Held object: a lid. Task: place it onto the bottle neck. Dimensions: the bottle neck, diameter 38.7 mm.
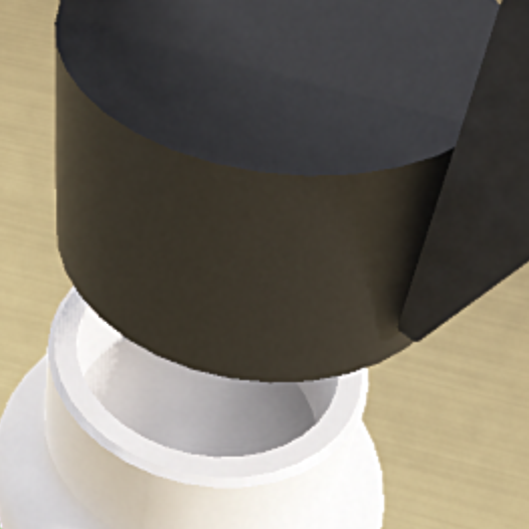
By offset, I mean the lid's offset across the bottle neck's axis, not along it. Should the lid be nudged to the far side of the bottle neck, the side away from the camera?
No

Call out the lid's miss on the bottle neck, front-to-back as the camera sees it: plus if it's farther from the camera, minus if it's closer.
+3.4 mm

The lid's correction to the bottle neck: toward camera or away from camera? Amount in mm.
Toward camera, 3.4 mm.

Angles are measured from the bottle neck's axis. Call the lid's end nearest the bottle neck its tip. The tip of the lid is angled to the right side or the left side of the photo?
It is angled to the right side.

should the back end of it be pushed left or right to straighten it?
right

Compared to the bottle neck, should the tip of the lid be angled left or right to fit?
Left.

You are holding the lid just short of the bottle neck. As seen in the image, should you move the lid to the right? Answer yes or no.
No
